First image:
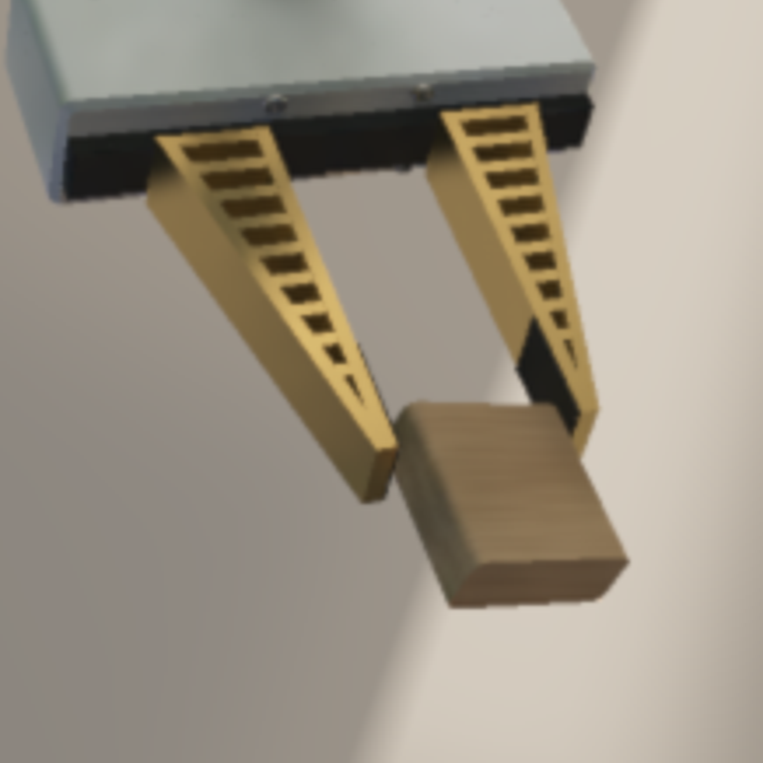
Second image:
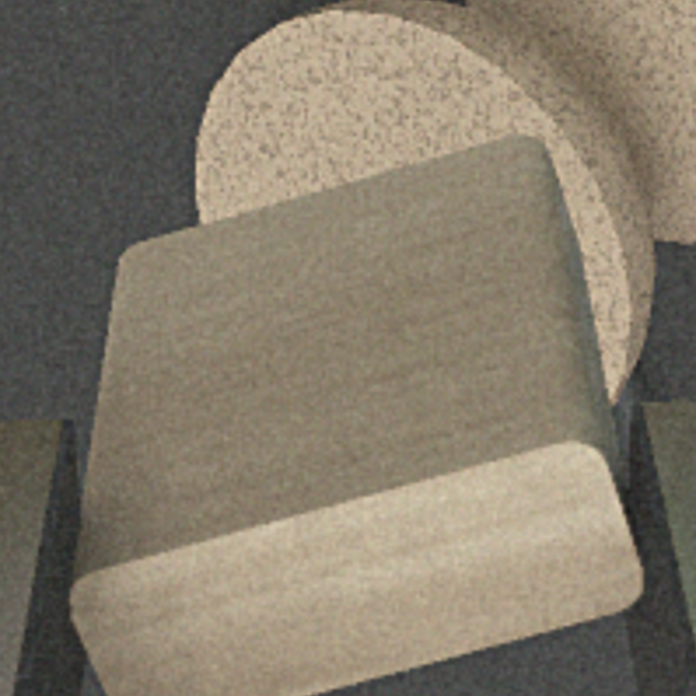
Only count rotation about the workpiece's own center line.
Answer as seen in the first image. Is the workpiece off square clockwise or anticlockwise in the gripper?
Clockwise
